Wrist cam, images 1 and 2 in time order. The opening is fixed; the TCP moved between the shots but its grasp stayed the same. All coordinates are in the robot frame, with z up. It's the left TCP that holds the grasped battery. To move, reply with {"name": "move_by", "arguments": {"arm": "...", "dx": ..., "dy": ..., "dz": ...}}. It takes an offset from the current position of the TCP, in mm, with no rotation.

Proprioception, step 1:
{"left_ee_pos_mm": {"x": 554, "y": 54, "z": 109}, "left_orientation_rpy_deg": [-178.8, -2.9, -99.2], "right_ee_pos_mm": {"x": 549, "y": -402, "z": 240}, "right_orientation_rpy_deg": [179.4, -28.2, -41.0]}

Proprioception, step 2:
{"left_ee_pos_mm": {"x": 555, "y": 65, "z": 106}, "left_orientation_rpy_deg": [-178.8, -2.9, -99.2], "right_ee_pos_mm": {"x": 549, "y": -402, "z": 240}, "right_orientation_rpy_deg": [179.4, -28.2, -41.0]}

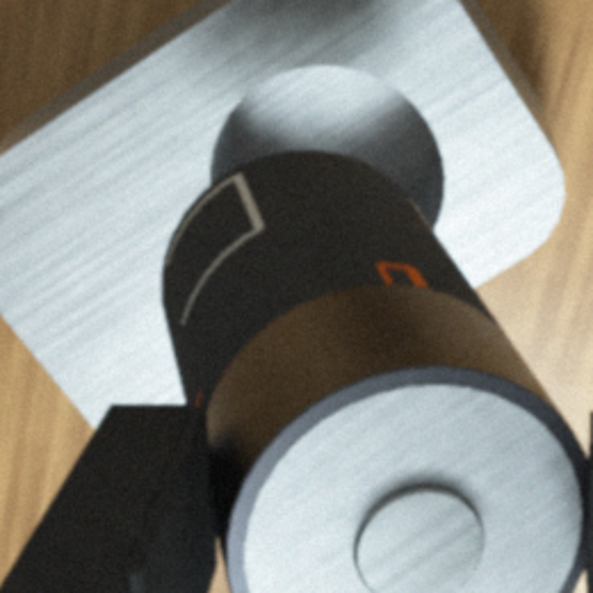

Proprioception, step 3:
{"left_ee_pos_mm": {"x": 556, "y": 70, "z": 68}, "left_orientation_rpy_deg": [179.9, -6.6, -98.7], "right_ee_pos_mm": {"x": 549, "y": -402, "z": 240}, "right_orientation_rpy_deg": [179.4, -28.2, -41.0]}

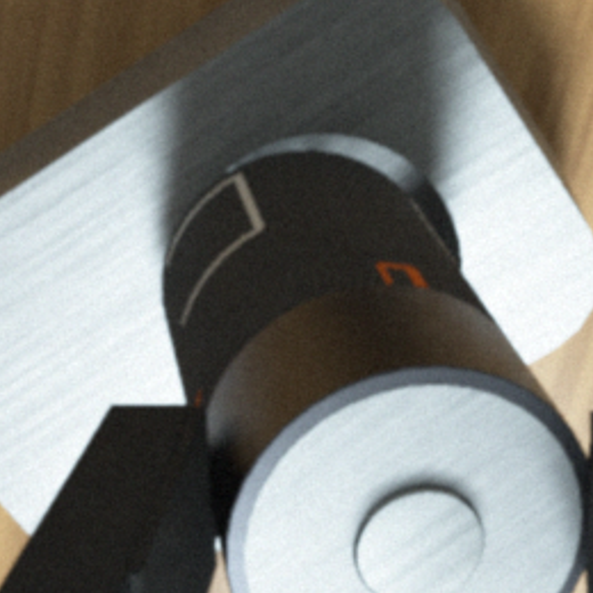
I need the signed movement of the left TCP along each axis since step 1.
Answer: {"x": 2, "y": 16, "z": -41}
